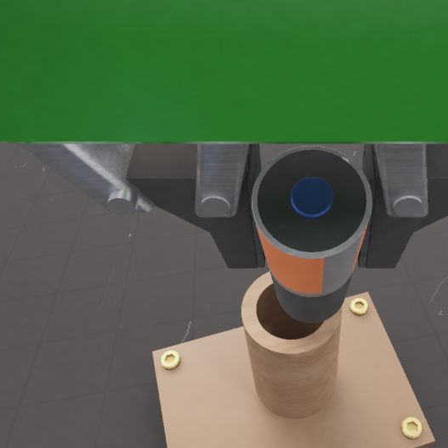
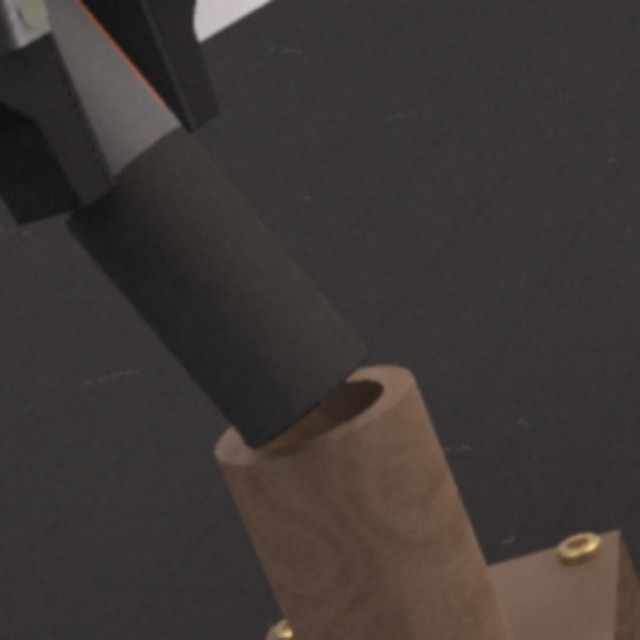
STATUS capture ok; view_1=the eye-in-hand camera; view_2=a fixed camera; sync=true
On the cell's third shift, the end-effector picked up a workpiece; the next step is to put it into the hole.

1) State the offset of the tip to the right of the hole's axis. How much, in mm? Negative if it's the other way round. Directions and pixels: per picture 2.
+0.4
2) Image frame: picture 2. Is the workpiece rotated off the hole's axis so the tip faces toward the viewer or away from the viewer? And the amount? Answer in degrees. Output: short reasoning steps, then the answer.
If it were straight, the workpiece would be seen about 74° from end-on
It's seen about 86° from end-on
Its back end leans 86 - 74 = 12° away from the viewer, so its tip points toward the viewer
Answer: 12 degrees toward
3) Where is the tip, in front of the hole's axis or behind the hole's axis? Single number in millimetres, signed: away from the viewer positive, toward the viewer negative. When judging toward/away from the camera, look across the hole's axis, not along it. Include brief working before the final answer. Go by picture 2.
Picture 2: tip at (312, 403), hole at (313, 413)
Picture 1: tip at (311, 288), hole at (291, 307)
Let g be the gap along the axis, d the offset away from picture 2's camera, and s the offset to the right in picture 2
s ≈ 0.4 mm
In picture 2 it looks 1.2 mm out along the axis: 0.96 g + 0.29 d = 1.2
In picture 1 it looks 5.4 mm across the axis (right is positive): -0.87 d - 0.5 s = 5.4
Solving: g = 3.2 mm, d = -6.4 mm
Answer: -6.4
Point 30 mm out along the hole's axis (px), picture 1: (287, 236)
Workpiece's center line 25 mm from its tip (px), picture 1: (311, 264)
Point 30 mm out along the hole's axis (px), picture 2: (222, 190)
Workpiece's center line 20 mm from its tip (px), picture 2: (205, 275)
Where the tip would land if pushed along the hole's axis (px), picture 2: (321, 426)
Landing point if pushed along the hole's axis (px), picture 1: (311, 295)
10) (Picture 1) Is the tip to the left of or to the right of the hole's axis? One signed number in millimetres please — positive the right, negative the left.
+5.3
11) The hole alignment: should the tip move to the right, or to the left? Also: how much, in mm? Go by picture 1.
5.3 mm left
